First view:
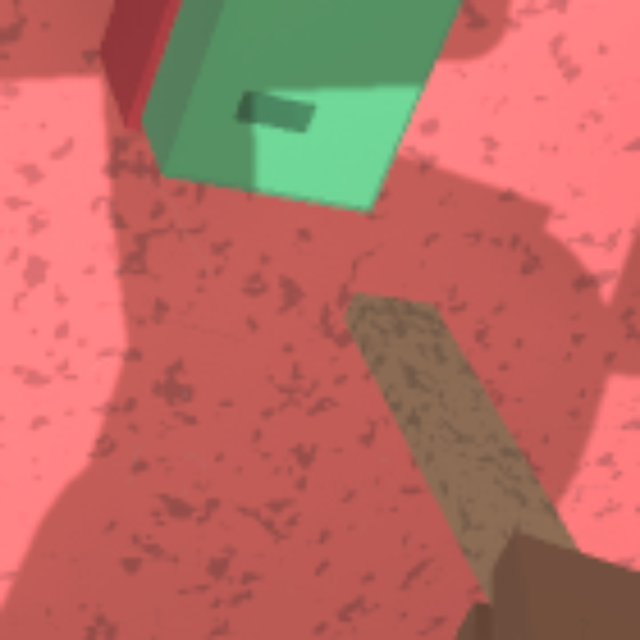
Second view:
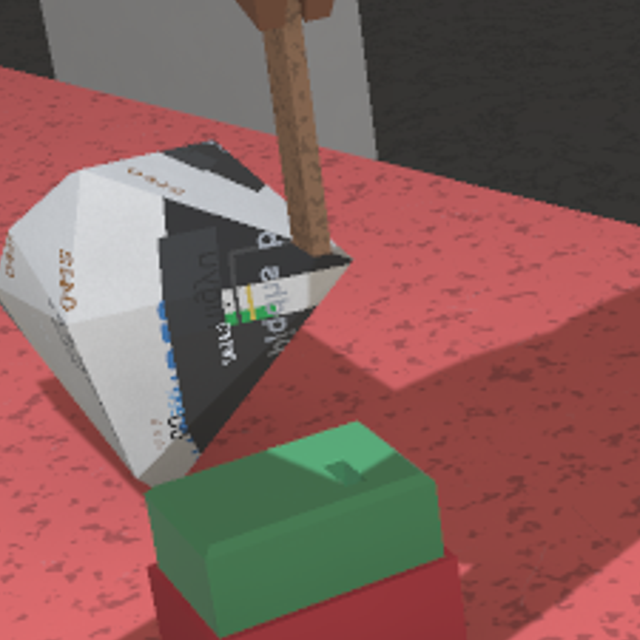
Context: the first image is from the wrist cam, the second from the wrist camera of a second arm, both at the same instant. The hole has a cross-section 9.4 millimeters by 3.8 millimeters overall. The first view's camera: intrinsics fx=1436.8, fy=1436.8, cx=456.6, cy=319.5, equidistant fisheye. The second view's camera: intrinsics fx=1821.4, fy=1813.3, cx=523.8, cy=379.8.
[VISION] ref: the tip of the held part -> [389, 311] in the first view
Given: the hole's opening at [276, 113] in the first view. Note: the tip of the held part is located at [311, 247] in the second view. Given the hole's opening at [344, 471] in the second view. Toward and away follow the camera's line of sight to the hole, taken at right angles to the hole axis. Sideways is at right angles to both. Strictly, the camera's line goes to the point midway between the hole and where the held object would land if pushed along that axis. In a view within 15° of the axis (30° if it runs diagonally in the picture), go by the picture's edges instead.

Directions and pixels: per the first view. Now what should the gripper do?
It's lined up and straight, so slide it straight in.
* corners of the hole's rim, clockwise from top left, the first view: [245, 91], [317, 106], [306, 134], [234, 120]
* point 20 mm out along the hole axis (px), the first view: [324, 200]
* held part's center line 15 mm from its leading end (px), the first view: [443, 409]
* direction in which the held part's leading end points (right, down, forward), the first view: [-0.35, -0.58, 0.73]
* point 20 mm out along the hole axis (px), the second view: [329, 364]
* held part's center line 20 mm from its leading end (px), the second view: [295, 126]
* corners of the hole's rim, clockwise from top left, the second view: [322, 465], [343, 458], [367, 478], [346, 485]
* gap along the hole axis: 40.5 mm
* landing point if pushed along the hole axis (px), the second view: [343, 470]
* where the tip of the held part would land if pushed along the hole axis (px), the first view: [279, 114]
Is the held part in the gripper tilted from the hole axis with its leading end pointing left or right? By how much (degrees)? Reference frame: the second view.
0°
